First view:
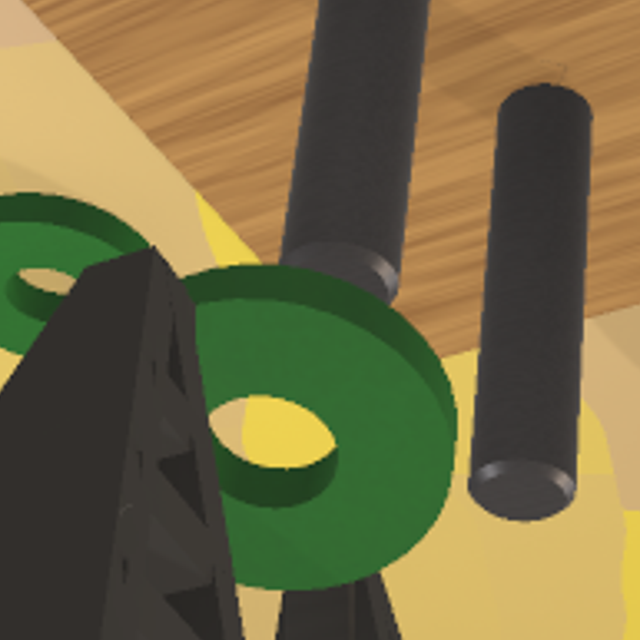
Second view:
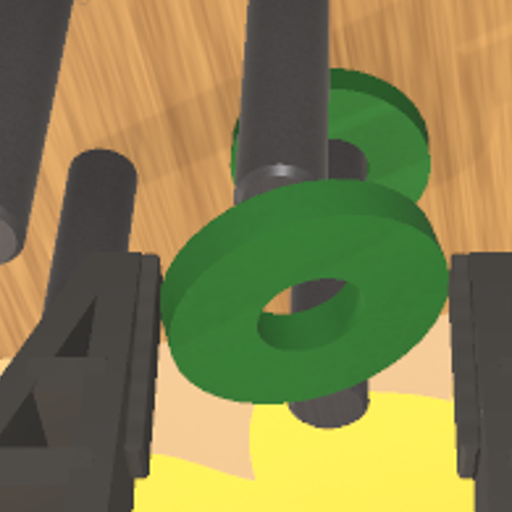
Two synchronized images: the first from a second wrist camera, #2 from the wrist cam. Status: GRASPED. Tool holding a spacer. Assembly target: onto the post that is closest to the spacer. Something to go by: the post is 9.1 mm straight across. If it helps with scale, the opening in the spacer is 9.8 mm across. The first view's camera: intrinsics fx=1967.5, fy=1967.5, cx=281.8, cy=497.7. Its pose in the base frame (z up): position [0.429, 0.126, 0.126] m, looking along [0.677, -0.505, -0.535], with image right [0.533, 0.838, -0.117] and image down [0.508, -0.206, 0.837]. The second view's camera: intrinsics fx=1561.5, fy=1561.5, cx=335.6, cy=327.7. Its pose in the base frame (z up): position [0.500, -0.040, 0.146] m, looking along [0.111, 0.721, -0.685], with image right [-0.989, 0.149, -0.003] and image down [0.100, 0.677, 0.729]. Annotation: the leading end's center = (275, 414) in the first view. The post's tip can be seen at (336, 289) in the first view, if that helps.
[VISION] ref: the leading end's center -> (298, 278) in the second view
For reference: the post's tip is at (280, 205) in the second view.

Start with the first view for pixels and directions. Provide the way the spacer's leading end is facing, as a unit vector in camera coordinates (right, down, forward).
[0.14, -0.64, 0.75]
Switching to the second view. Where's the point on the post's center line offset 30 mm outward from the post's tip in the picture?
(270, 450)
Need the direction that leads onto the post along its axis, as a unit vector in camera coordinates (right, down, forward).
[0.00, -0.73, 0.68]
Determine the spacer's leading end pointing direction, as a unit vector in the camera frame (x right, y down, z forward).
[-0.27, -0.76, 0.59]
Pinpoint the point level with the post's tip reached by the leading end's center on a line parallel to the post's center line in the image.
(301, 186)
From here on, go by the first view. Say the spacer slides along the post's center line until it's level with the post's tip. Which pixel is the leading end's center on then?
(295, 278)
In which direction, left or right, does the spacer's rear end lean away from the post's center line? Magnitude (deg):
2° left
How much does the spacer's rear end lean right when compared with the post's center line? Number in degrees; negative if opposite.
-2
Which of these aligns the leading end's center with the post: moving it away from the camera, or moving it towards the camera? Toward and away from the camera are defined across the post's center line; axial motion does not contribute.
away
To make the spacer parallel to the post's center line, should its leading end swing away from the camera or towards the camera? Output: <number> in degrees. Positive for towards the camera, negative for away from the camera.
17
